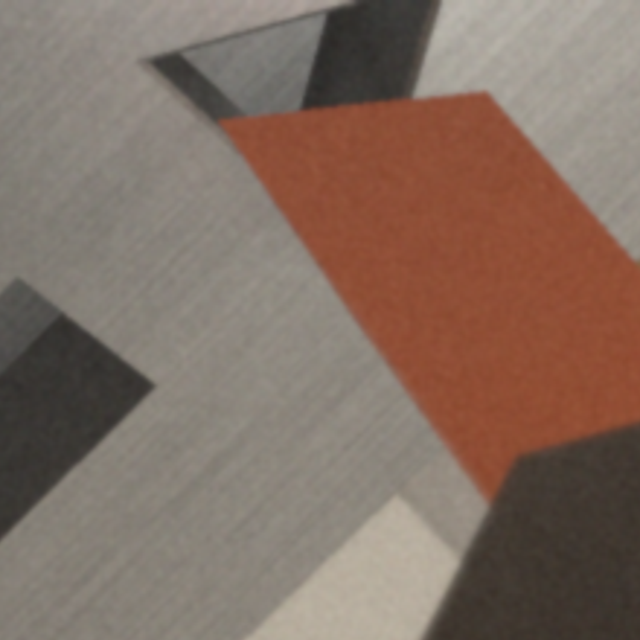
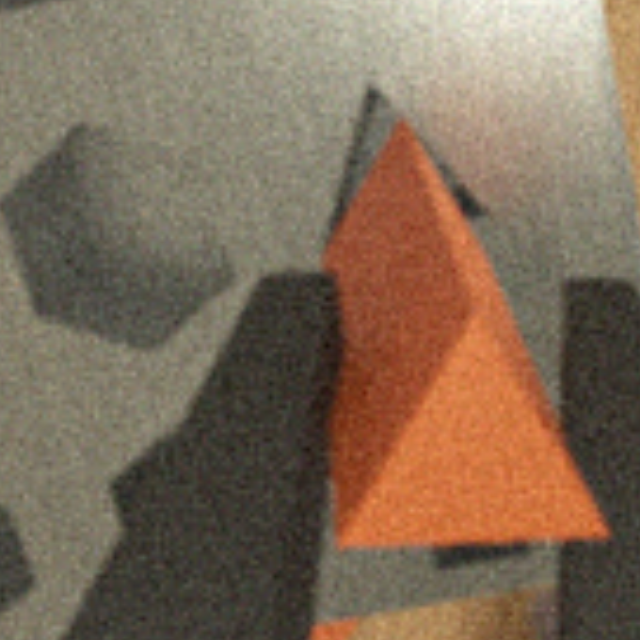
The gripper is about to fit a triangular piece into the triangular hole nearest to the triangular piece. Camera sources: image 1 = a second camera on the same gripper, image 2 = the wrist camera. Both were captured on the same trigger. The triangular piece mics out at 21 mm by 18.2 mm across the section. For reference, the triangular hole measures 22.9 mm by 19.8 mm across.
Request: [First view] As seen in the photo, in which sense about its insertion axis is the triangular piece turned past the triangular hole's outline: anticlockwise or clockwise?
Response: clockwise

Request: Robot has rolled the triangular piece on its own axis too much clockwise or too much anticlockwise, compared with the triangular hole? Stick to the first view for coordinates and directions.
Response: clockwise

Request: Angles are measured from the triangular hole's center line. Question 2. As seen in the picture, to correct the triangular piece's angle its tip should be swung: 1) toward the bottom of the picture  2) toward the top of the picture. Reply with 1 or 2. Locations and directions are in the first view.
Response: 1

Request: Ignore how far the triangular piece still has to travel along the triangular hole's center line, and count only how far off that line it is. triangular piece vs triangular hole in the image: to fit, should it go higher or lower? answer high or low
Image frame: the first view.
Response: high

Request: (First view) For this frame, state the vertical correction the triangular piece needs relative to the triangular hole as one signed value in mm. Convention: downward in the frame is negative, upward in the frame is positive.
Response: +2.3 mm

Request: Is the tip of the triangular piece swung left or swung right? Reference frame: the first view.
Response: It's swung left.
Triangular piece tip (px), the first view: [354, 178]
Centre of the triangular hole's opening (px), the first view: [318, 105]
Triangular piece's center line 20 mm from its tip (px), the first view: [462, 319]
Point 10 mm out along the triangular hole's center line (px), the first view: [356, 156]
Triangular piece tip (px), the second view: [403, 209]
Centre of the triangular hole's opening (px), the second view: [393, 185]
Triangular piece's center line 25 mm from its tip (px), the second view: [416, 257]
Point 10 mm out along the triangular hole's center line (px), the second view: [386, 203]
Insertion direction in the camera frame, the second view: [0.00, -0.37, 0.93]
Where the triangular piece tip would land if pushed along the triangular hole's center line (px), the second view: [408, 193]
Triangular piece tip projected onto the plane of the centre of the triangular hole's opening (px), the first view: [321, 132]
